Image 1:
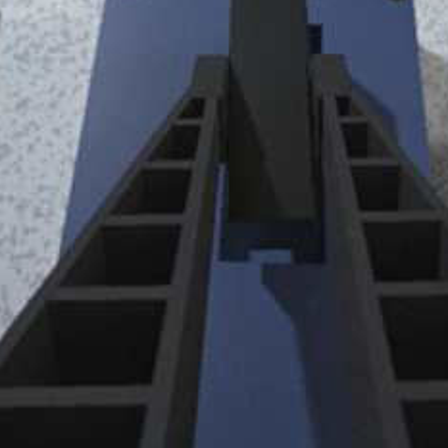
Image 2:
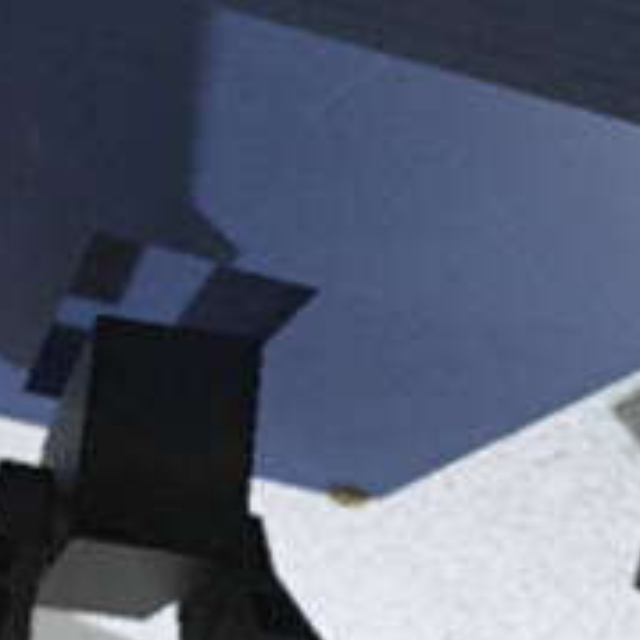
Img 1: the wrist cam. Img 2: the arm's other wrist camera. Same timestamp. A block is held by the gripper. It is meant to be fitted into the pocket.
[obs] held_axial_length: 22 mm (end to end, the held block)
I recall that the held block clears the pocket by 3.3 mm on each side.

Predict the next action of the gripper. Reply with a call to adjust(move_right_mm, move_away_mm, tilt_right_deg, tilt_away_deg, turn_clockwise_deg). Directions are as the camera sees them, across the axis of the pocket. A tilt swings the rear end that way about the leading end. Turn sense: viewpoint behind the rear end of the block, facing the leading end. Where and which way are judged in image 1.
adjust(-0.4, 2.3, 4, 0, 2)
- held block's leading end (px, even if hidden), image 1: [276, 129]
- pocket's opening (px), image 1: [275, 131]
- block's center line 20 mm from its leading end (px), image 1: [269, 93]
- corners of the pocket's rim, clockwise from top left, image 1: [233, 22], [322, 23], [326, 264], [217, 261]
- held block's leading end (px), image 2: [136, 396]
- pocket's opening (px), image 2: [146, 348]
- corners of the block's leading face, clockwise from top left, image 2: [100, 313], [259, 338], [162, 456], [46, 439]
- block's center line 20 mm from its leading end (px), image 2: [117, 566]
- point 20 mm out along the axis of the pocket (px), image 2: [115, 509]
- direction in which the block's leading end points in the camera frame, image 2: [0.11, -0.94, 0.32]
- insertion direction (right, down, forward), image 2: [0.19, -0.93, 0.33]
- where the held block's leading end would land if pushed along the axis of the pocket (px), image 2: [147, 342]
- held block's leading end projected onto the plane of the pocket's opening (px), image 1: [276, 140]

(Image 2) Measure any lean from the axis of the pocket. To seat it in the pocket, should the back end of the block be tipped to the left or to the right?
left

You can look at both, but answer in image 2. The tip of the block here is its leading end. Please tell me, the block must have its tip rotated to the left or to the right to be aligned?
To the right.
